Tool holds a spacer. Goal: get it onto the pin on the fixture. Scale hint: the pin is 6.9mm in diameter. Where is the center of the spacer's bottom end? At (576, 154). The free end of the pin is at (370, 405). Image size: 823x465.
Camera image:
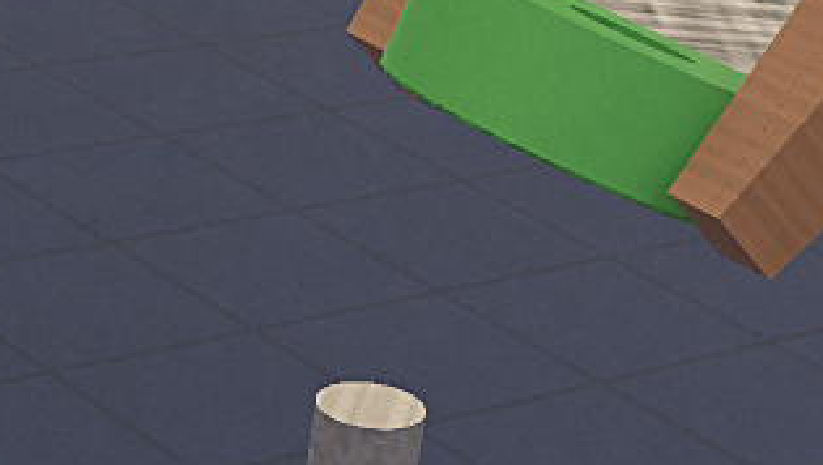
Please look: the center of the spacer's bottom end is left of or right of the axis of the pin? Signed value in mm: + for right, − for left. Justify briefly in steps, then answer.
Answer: Lower end at (576, 154), pin at (370, 405)
Gap along the axis ≈ 15.1 mm
Pushed straight on, it lands at (542, 374)
Its miss has a component of 165.5 px right
Scale that way ≈ 15.91 px/mm
Offset = 165.5 / 15.91 = 10.4 mm
Final answer: 10.4

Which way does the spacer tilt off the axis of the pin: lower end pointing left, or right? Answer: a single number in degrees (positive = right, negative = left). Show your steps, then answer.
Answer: Lower end at (576, 154)
10 mm back along its center line: (643, 9)
If it were straight, that would be at (600, 3)
The difference has a component of 44.2 px right
At about 16.11 px/mm, that's 44.2 / 16.11 = 2.7 mm
Its rear end leans asin(2.7 / 10) = 16° that way, so its lower end points left
Final answer: -16

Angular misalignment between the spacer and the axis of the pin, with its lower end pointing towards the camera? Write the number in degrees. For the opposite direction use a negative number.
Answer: 13

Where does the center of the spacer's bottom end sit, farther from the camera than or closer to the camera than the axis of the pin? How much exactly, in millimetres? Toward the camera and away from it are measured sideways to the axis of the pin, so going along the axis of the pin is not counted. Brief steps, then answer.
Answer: Lower end at (576, 154), pin at (370, 405)
Gap along the axis ≈ 15.1 mm
Pushed straight on, it lands at (542, 374)
Its miss has a component of 55.5 px farther from the camera
Scale that way ≈ 6.36 px/mm
Offset = 55.5 / 6.36 = 8.7 mm
Final answer: farther, 8.7 mm
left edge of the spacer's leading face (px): (378, 65)
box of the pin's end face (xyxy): [315, 382, 425, 429]
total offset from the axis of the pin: 13.6 mm
